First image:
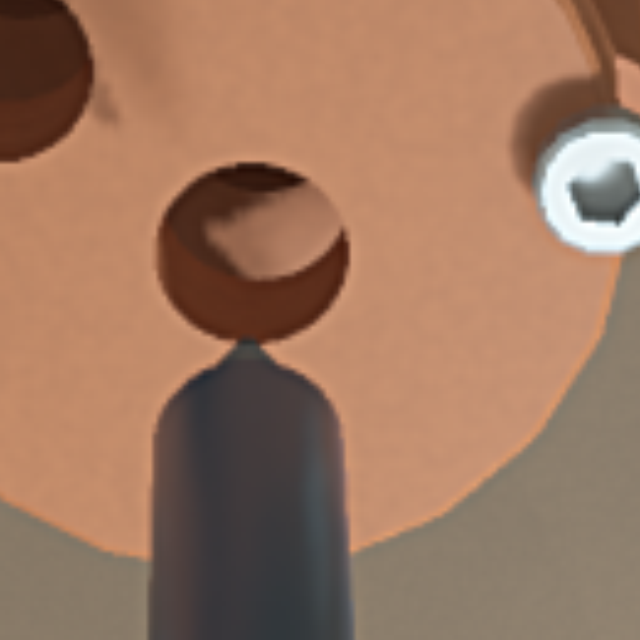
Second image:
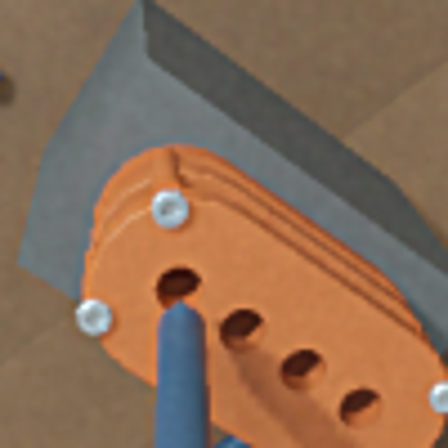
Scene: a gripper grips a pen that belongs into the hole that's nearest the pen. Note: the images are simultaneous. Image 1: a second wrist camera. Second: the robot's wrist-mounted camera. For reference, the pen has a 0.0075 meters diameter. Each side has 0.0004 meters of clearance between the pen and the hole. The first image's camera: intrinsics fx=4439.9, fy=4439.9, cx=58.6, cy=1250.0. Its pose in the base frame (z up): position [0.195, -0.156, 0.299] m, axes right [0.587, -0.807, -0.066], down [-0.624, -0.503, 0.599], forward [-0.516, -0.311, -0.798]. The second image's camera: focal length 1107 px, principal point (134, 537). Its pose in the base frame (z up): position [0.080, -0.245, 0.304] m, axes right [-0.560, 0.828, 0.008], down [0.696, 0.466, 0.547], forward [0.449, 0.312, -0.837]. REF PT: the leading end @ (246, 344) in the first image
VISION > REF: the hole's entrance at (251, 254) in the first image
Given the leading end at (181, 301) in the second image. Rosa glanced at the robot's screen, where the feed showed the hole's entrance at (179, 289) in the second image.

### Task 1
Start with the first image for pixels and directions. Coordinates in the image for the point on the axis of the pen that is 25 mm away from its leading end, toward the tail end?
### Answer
(250, 626)

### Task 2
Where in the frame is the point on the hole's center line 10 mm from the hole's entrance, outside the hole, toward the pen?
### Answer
(244, 359)

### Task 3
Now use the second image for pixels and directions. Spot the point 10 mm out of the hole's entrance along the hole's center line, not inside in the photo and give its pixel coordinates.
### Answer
(182, 312)

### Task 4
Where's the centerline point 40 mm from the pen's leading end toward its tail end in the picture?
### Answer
(183, 422)

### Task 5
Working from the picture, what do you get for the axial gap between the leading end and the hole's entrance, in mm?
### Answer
7.2 mm

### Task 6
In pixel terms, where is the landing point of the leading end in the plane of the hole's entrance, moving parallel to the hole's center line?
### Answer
(179, 285)

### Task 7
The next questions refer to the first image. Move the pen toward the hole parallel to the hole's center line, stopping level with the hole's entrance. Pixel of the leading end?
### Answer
(252, 269)

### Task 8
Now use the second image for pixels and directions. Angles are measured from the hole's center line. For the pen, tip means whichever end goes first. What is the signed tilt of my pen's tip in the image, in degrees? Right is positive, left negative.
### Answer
2°

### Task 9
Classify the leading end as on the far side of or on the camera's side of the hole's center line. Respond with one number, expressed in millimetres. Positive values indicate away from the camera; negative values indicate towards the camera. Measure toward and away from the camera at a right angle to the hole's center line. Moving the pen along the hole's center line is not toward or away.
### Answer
-0.7

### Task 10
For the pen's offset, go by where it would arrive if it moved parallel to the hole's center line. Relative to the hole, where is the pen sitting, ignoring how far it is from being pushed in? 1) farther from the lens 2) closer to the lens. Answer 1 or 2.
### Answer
2

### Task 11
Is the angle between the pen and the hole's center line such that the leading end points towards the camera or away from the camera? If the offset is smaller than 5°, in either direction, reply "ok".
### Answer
ok

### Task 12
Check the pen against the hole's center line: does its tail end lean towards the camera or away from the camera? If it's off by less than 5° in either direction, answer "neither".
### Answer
neither
